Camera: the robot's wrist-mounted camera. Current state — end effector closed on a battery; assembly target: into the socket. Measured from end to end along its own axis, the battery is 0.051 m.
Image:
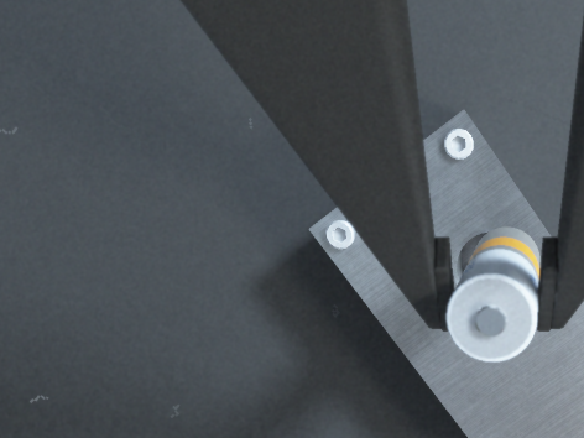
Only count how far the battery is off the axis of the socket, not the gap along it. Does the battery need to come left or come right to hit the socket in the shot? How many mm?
Left, 3.5 mm

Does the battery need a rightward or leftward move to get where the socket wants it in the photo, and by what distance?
Leftward, 3.5 mm

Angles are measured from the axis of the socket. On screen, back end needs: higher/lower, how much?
Higher, 5°

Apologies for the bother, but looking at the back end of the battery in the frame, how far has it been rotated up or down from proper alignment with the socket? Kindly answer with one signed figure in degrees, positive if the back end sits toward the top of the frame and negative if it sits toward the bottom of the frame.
-5°

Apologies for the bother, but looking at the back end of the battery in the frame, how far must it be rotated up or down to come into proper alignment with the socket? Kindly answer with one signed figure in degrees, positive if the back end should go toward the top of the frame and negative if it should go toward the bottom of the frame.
+5°

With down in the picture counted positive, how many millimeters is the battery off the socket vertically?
-4.0 mm

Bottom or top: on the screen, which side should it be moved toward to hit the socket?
bottom

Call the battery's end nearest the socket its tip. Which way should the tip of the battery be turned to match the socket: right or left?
Left

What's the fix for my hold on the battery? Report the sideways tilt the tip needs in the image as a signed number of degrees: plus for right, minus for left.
-3°

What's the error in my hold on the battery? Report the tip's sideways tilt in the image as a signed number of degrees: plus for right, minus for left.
3°
